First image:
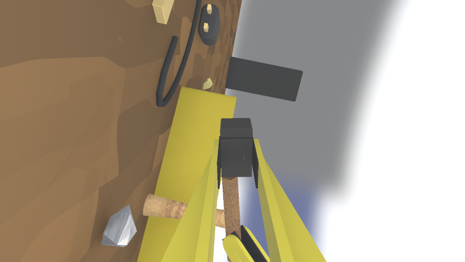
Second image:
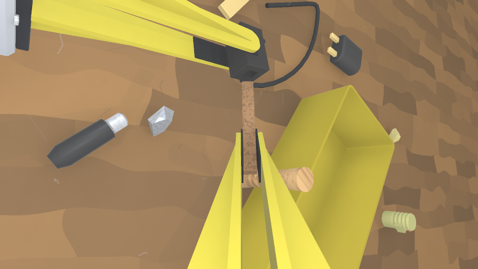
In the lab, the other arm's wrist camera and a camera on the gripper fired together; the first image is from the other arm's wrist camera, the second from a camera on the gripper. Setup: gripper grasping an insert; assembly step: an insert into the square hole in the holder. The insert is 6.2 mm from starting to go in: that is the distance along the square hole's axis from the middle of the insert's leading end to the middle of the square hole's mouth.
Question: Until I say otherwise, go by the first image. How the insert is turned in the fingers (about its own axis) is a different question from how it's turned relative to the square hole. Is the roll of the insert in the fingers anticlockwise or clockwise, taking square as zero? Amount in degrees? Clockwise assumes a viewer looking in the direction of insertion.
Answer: 0°
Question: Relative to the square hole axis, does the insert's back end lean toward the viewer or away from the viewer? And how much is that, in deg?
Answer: 12° toward
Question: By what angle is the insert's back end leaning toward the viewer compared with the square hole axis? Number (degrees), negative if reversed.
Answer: 12
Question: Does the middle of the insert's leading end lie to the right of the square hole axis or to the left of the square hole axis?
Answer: Left
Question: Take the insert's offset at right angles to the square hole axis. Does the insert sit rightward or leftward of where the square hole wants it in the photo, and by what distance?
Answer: Leftward, 4.7 mm
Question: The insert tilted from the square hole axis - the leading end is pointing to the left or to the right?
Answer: Left
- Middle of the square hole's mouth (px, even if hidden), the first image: (236, 169)
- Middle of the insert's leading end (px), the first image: (229, 177)
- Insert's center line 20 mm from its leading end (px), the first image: (231, 203)
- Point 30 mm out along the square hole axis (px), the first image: (236, 204)
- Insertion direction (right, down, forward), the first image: [-0.01, -0.92, -0.38]
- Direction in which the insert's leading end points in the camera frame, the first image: [-0.06, -0.98, -0.19]
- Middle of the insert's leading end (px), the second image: (247, 84)
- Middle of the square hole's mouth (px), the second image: (250, 74)
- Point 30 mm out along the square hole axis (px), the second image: (256, 113)
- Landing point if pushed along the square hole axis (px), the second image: (246, 77)
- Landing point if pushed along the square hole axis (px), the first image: (229, 169)
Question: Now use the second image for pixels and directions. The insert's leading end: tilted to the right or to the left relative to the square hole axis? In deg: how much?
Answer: 7° right
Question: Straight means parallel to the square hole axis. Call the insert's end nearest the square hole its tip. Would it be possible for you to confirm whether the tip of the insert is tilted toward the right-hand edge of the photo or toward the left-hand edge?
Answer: It is tilted toward the right-hand edge.
